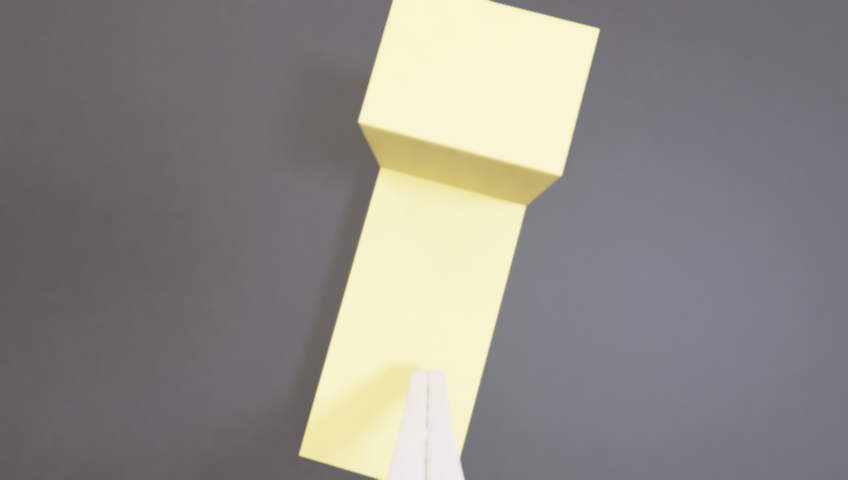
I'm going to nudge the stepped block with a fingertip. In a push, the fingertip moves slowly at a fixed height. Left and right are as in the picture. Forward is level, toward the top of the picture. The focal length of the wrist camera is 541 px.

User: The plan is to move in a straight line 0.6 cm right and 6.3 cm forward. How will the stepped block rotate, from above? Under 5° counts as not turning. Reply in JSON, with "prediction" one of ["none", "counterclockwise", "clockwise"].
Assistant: {"prediction": "none"}
